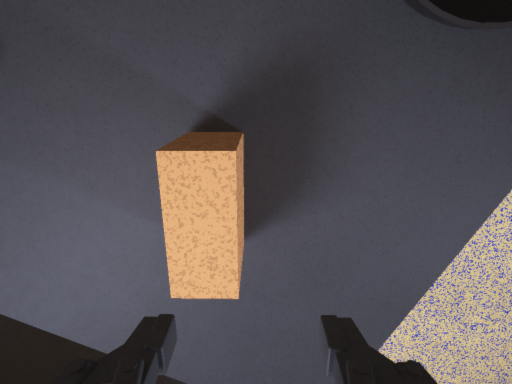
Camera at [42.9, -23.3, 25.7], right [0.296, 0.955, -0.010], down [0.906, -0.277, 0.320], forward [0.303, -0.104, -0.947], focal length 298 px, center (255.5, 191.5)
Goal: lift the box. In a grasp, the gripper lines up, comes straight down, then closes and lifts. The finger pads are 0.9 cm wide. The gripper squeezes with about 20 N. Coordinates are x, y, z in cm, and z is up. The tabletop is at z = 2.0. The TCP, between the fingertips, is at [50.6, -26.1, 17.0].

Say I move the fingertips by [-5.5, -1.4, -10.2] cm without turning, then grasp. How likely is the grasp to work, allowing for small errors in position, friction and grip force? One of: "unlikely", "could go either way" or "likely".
likely

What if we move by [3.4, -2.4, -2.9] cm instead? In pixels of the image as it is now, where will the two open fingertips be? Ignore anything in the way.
[172, 347] and [276, 347]

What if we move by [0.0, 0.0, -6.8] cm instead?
[207, 239] and [296, 240]

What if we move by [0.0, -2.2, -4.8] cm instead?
[162, 267] and [261, 268]

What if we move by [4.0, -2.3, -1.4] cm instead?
[170, 381] and [283, 382]

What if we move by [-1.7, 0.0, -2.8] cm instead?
[178, 249] and [297, 249]

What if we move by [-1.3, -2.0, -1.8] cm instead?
[131, 282] and [256, 282]

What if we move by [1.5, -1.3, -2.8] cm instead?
[178, 313] and [287, 313]

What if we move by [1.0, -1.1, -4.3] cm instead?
[186, 285] and [287, 286]
